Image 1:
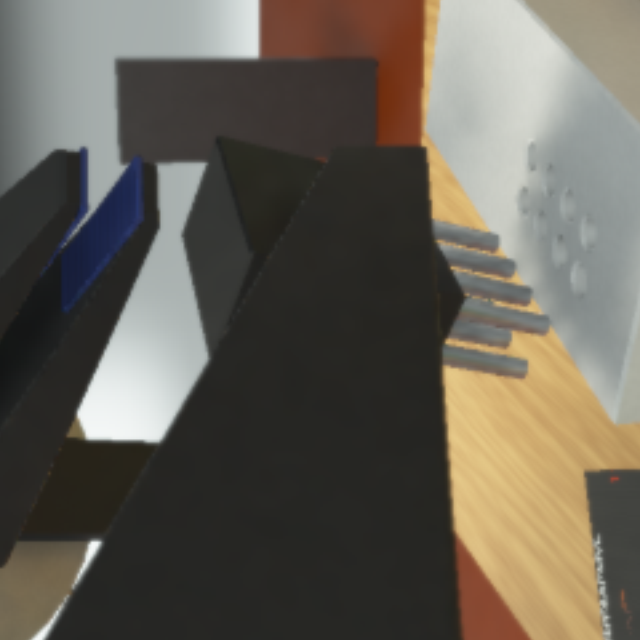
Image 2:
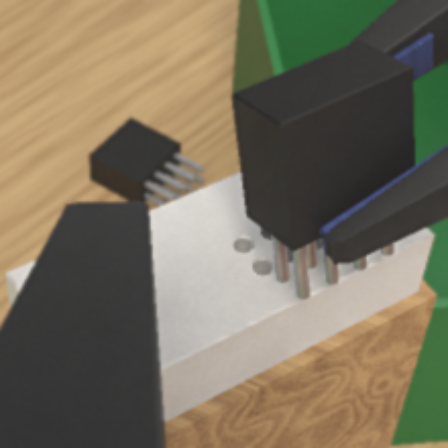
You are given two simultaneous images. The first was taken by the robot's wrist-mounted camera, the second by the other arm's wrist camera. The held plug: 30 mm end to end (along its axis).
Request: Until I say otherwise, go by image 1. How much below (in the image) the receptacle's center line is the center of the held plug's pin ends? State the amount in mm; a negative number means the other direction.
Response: 8
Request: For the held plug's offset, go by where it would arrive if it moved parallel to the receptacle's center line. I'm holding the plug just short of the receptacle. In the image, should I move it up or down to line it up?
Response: up
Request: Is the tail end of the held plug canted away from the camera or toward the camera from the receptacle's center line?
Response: toward
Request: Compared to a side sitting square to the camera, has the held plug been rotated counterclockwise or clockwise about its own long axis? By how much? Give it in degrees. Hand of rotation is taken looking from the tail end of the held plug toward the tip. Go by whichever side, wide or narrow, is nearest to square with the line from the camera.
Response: clockwise, 28.0°
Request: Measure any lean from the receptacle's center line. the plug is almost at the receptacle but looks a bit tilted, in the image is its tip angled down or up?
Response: its tip is angled down.
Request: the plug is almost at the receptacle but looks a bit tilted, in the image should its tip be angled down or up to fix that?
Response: its tip should be angled up.
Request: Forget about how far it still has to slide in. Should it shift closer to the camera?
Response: Yes
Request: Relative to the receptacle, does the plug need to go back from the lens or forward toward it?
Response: Forward toward the lens, 5 mm.
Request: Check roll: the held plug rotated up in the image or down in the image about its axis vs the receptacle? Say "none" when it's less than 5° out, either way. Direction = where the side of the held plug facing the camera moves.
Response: none
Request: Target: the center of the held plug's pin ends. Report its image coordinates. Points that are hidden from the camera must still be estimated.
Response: (508, 303)
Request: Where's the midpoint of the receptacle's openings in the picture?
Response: (553, 216)
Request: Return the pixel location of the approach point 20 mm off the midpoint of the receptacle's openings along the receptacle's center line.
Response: (350, 226)
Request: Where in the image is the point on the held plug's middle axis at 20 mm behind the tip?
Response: (321, 265)
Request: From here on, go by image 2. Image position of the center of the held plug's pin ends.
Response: (335, 265)
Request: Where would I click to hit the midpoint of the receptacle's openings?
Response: (294, 235)
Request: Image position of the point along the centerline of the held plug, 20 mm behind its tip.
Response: (327, 147)
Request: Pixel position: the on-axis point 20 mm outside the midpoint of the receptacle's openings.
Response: (309, 139)
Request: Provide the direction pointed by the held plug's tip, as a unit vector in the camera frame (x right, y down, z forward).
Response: [0.11, 0.80, 0.59]
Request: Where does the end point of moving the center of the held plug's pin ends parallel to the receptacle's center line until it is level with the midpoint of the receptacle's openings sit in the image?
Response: (333, 278)
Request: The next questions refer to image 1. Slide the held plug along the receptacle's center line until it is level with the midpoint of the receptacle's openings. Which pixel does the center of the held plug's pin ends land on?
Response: (538, 301)
